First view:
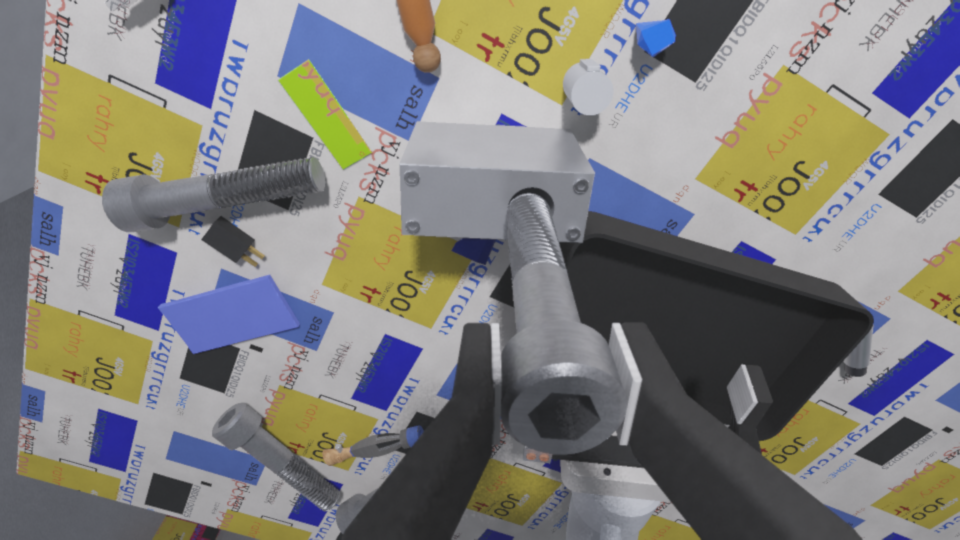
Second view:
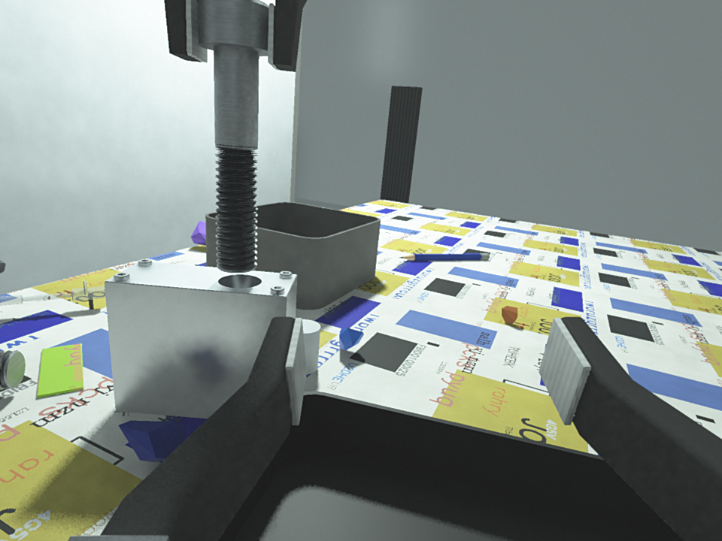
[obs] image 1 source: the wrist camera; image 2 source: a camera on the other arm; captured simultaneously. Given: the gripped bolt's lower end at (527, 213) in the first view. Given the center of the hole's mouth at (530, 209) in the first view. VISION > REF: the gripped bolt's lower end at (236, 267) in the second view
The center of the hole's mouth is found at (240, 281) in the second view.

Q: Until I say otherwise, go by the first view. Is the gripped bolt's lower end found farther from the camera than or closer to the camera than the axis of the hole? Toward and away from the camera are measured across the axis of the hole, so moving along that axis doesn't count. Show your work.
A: The first view: leading end at (527, 213), hole at (530, 209)
The second view: leading end at (236, 267), hole at (240, 281)
Let g be the gap along the axis, d the offset away from the first view's camera, and s the offset to the right in the first view
s ≈ -1.7 mm
In the first view it looks 1.5 mm out along the axis: 0.42 g + 0.91 d + 0.01 s = 1.5
In the second view it looks 6.8 mm out along the axis: 0.94 g - 0.33 d + 0.01 s = 6.8
Solving: g = 6.7 mm, d = -1.4 mm
Answer: closer

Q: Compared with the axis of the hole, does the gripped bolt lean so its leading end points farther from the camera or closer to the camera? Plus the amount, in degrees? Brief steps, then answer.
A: If it were straight, the gripped bolt would be seen about 25° from end-on
It's seen about 25° from end-on
Its tail end leans 25 - 25 = 0°
Answer: 0°

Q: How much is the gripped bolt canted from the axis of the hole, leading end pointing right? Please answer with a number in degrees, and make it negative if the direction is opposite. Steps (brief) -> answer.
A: Leading end at (527, 213)
50 mm back along its center line: (538, 271)
If it were straight, that would be at (539, 271)
The difference has a component of 0.8 px left
At about 2.8 px/mm, that's 0.8 / 2.8 = 0.3 mm
Its tail end leans asin(0.3 / 50) = 0° that way
Answer: 0
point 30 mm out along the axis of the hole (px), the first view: (537, 239)
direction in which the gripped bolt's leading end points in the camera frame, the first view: [0.01, -0.51, 0.86]
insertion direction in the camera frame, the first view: [0.00, -0.51, 0.86]
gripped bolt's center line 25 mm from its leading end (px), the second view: (236, 218)
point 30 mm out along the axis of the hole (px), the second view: (240, 222)
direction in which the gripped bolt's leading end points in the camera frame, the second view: [-0.08, 0.95, 0.30]
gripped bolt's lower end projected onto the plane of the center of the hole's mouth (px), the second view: (236, 280)
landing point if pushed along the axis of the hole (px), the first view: (526, 207)
